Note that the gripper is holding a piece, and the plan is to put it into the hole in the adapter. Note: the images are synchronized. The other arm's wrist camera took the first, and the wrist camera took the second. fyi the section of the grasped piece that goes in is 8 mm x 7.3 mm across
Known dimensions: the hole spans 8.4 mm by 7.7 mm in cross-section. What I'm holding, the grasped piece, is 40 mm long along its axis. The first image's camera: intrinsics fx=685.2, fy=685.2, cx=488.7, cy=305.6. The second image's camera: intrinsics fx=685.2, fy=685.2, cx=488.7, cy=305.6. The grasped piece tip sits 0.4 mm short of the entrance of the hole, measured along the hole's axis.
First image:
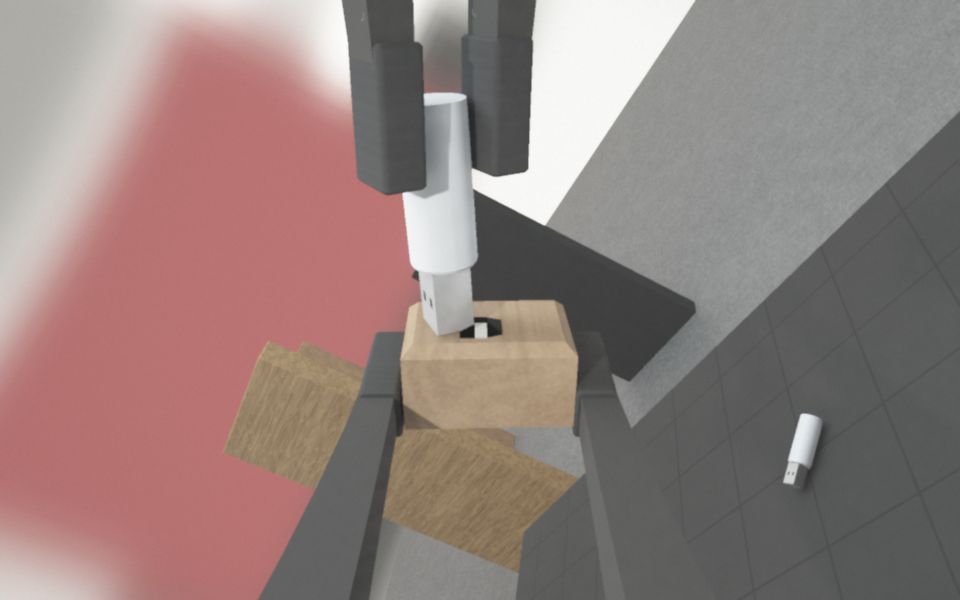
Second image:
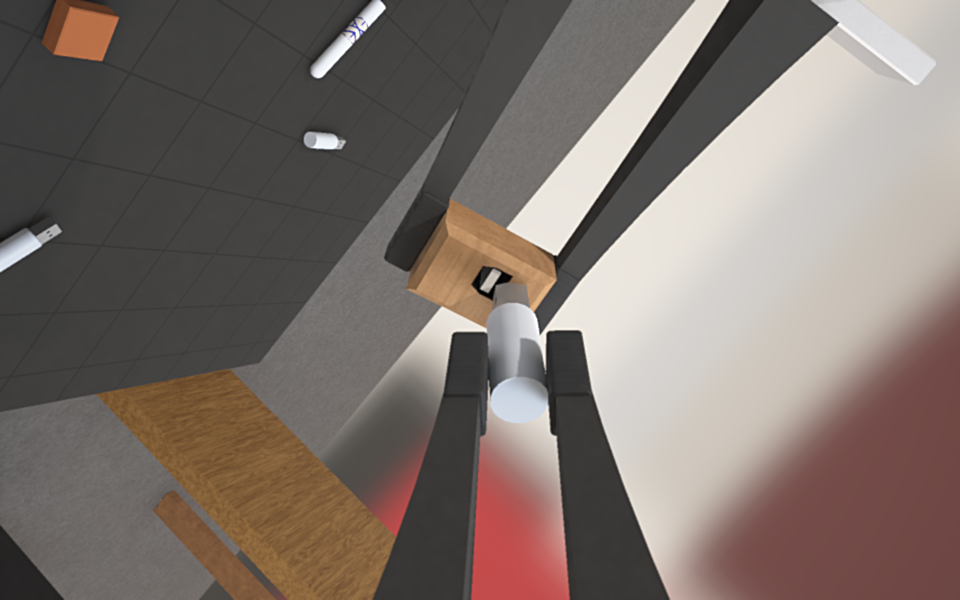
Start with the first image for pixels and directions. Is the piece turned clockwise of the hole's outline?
No.
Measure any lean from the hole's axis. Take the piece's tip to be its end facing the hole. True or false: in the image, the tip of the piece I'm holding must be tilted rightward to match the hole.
False
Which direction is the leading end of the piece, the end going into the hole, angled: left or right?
right
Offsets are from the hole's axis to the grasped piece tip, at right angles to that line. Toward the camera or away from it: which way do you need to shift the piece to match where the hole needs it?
Toward
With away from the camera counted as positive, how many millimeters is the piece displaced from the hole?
1 mm
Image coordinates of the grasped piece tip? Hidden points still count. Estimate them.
(449, 323)
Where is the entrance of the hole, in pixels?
(480, 327)
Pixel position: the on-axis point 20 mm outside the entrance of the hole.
(480, 222)
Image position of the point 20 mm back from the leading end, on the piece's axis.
(440, 218)
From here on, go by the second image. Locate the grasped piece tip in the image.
(508, 296)
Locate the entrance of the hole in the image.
(490, 282)
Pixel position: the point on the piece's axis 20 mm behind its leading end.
(513, 343)
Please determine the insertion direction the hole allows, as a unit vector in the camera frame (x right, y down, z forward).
[0.02, -0.50, 0.87]
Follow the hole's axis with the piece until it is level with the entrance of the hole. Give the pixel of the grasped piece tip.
(508, 295)
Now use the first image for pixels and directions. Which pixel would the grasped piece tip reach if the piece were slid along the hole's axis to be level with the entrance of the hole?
(449, 325)
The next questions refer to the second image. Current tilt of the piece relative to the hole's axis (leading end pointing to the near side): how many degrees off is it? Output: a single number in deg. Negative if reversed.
+1
